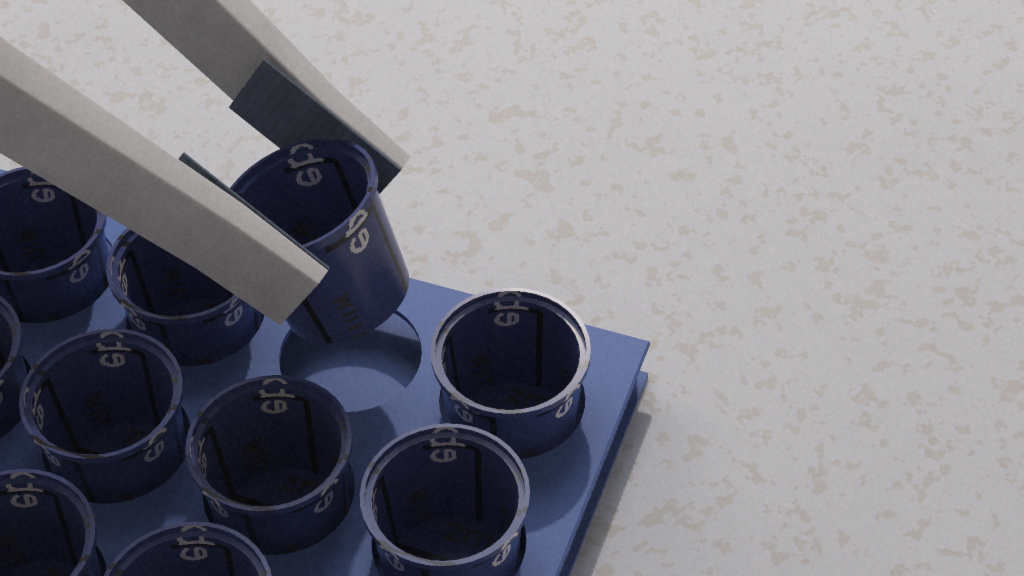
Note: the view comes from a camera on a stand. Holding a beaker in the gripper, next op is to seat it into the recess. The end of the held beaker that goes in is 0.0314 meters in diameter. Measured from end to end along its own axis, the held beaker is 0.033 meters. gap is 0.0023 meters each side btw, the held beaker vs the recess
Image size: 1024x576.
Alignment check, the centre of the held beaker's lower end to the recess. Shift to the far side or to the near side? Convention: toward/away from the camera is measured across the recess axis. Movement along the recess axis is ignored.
far side
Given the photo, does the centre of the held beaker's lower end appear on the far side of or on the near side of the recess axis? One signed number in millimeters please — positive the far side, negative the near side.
-3
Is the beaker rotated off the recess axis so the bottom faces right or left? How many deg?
right, 15°
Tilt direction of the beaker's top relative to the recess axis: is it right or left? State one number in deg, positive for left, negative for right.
15
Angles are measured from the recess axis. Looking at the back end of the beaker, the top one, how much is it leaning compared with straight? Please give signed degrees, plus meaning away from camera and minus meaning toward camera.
+8°
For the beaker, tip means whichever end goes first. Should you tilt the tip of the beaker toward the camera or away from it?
away
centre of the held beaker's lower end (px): (347, 294)
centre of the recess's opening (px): (350, 354)
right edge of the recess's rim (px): (421, 344)
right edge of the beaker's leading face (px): (408, 273)
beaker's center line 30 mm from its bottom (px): (301, 204)
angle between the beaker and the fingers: 42°
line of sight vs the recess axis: 39°
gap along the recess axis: 26 mm
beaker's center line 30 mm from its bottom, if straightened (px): (335, 209)
